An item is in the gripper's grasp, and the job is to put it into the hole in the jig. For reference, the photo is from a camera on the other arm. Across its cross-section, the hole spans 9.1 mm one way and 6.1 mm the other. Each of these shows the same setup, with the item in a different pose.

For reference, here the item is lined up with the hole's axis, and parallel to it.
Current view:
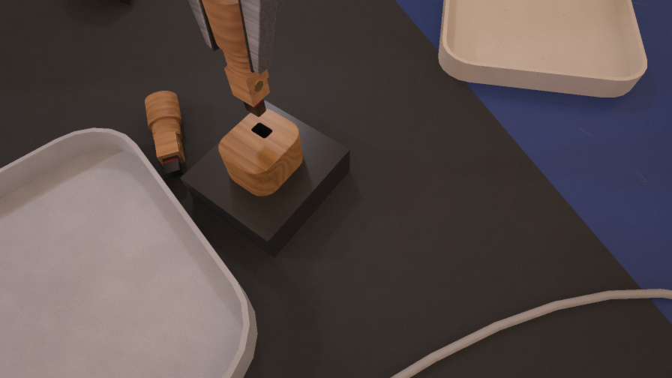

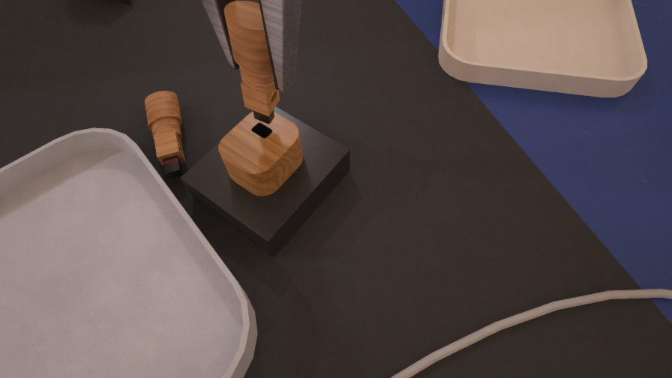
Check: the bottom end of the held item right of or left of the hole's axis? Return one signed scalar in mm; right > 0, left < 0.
+3
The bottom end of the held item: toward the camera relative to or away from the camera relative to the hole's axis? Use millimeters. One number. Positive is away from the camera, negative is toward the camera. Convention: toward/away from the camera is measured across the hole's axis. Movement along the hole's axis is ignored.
+2
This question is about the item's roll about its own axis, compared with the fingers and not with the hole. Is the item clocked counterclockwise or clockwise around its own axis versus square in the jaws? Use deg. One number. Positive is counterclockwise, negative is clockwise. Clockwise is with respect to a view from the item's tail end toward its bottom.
+14
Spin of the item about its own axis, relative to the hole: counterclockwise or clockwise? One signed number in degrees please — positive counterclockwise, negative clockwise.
+14
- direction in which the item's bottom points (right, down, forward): [-0.07, 0.45, 0.89]
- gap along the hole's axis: 6 mm

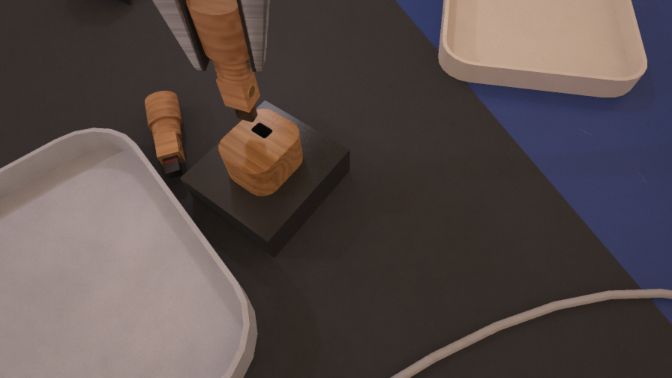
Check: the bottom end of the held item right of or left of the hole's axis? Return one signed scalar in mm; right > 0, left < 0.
-4
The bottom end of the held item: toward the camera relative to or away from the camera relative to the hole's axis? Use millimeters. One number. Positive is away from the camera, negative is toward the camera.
+2
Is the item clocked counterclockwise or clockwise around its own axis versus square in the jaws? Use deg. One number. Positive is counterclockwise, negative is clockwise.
-18
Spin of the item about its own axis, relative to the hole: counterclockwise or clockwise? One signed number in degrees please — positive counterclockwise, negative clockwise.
+16
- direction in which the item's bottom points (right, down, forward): [0.03, 0.51, 0.86]
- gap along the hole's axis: 9 mm

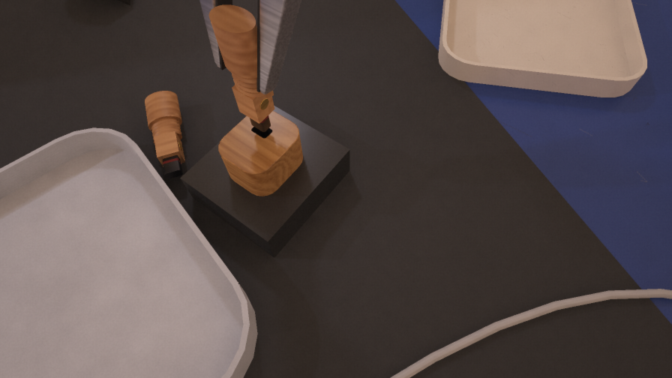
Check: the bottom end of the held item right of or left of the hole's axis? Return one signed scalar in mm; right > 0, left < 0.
0
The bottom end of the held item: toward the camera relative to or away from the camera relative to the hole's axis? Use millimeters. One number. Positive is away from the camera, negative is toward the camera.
0
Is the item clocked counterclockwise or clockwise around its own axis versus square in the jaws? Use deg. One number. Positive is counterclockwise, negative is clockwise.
0
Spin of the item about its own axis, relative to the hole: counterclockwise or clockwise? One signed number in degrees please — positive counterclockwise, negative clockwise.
0
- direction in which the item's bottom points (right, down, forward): [0.02, 0.51, 0.86]
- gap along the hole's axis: 4 mm

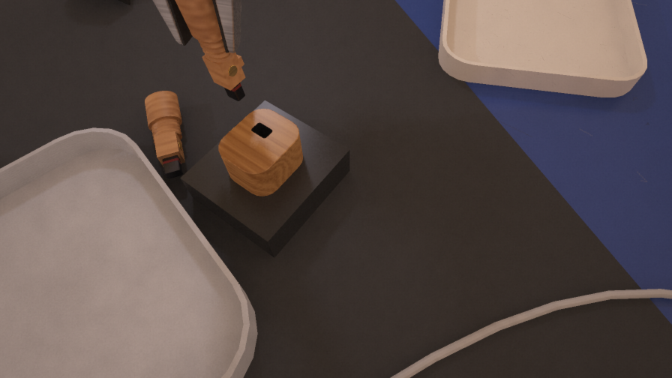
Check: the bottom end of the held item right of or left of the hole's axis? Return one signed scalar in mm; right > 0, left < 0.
-7
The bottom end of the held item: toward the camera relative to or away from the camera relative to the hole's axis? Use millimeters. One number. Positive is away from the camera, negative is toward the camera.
+25
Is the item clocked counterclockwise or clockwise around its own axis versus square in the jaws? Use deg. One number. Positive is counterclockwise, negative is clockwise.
-22
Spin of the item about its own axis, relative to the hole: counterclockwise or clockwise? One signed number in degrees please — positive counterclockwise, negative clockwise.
-1
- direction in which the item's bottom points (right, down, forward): [0.13, 0.56, 0.82]
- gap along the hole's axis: 1 mm

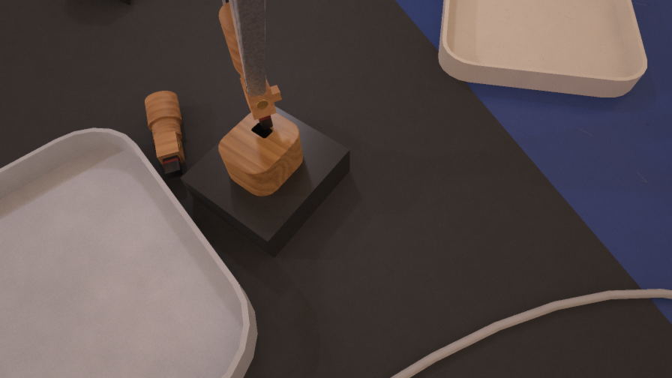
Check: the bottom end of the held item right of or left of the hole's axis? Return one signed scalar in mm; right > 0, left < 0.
+3
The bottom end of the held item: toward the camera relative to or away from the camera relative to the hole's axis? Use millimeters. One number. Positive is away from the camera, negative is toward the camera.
+3
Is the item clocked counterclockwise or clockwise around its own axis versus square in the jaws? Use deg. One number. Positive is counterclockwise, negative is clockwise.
+3
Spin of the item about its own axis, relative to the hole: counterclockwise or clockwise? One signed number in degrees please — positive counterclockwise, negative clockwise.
-31
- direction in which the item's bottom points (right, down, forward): [0.03, 0.52, 0.86]
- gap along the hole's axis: 2 mm

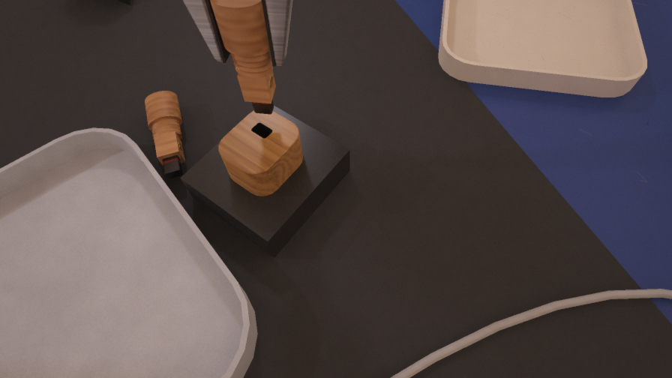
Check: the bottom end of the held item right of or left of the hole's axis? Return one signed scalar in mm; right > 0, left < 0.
+3
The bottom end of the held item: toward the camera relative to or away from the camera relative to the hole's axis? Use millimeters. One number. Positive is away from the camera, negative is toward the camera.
+4
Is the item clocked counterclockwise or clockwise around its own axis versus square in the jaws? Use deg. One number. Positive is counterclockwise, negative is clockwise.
0
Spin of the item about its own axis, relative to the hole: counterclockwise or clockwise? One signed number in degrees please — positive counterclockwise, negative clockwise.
+29
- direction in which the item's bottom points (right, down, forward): [0.02, 0.51, 0.86]
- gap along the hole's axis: 9 mm

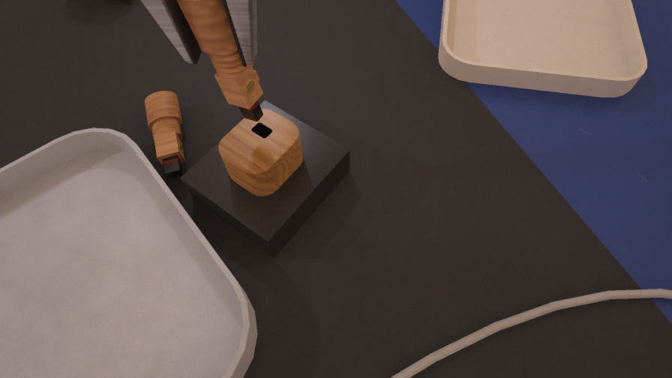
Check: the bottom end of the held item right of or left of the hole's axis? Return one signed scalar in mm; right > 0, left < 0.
-2
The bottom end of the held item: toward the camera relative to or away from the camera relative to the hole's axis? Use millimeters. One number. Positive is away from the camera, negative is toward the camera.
-1
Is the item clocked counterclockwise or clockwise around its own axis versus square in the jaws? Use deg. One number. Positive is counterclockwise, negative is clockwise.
-21
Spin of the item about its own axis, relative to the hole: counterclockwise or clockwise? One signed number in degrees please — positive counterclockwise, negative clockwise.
+9
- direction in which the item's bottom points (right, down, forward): [0.18, 0.60, 0.78]
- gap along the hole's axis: 12 mm
